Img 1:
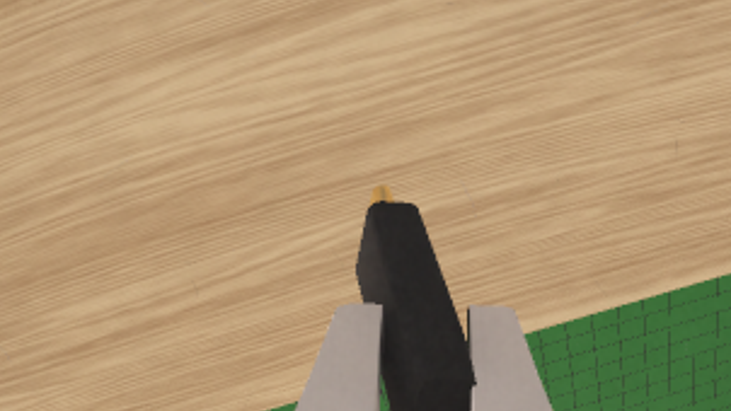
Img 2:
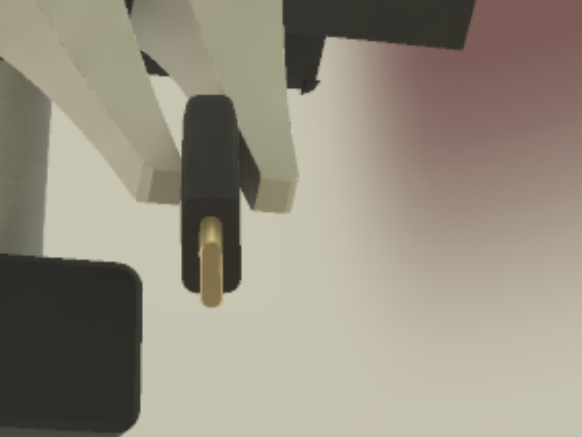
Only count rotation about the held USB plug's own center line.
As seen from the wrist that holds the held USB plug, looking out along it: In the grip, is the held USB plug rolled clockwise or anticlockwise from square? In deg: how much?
clockwise, 11°

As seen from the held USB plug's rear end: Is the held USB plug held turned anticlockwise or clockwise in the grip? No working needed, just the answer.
clockwise

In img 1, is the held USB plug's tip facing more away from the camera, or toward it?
away

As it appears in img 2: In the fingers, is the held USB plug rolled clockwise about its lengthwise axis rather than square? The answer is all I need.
no
